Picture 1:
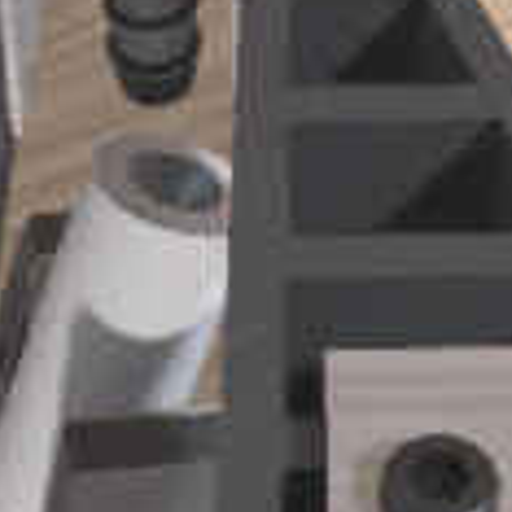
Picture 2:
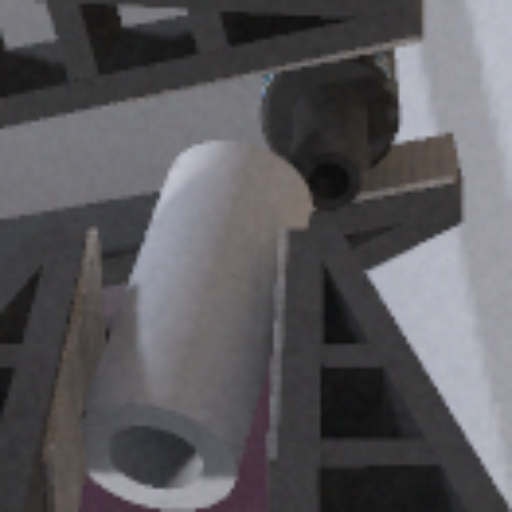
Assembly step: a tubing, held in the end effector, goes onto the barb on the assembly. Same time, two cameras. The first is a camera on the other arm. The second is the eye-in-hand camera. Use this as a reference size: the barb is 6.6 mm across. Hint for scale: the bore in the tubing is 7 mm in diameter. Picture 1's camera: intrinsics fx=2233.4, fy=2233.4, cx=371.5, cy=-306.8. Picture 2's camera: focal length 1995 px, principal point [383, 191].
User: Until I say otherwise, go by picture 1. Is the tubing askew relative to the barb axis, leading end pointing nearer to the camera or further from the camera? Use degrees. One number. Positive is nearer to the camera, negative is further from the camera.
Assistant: -14

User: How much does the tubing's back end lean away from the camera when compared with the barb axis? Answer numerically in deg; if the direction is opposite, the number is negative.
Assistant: -14

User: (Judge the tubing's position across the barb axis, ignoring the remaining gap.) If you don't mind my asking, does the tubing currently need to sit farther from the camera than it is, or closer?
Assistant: farther

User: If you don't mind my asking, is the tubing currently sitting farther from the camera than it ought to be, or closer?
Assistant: closer

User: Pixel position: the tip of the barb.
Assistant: [156, 80]

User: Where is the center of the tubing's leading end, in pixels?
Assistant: [176, 181]

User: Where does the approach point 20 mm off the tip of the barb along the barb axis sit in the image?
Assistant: [169, 279]

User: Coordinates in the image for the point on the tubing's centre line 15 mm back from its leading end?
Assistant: [110, 364]

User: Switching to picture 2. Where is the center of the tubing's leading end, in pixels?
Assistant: [240, 193]

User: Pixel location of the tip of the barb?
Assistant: [329, 181]

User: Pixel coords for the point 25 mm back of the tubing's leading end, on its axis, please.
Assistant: [163, 431]

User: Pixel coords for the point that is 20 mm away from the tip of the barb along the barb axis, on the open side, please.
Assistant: [328, 280]

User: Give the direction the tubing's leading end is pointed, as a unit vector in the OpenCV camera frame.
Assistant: [0.17, -0.69, 0.71]

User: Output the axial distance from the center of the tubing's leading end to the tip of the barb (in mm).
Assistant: 2.5 mm

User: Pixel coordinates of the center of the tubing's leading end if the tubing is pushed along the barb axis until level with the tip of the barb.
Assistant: [241, 181]

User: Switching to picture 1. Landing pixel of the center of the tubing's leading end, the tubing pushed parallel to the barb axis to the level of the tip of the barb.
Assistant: [174, 153]
